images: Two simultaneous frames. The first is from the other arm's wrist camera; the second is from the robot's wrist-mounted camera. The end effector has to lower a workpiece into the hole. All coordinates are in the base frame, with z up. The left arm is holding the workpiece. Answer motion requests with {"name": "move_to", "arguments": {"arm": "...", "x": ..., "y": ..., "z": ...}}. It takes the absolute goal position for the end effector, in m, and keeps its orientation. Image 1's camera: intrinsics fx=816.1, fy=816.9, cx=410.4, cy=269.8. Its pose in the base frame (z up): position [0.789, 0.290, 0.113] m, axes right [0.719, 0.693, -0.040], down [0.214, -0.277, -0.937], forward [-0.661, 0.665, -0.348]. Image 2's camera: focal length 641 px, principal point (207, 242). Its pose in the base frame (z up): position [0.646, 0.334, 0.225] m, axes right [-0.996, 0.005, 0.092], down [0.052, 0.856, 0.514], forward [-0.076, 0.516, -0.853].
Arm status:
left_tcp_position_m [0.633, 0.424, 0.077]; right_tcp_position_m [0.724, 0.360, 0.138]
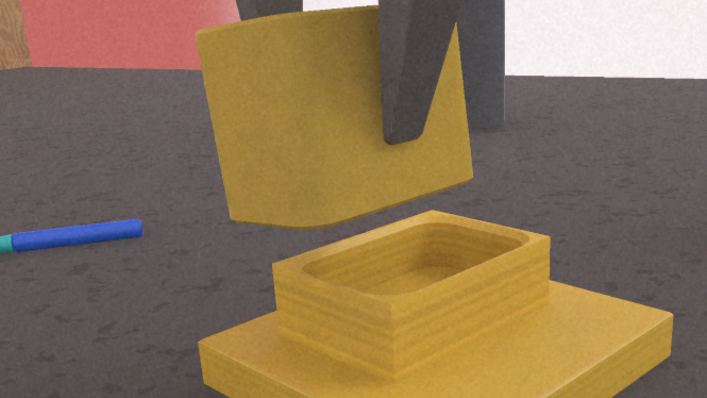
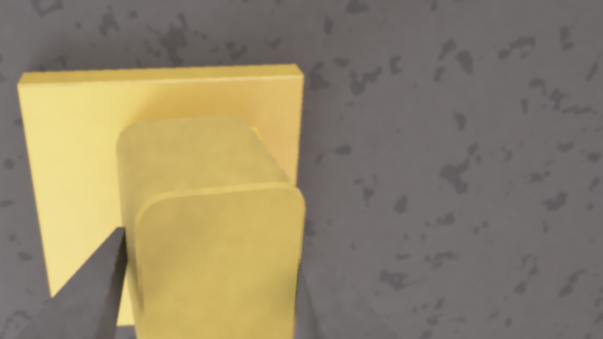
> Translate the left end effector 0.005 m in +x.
{"name": "move_to", "arguments": {"arm": "left", "x": 0.638, "y": 0.424, "z": 0.077}}
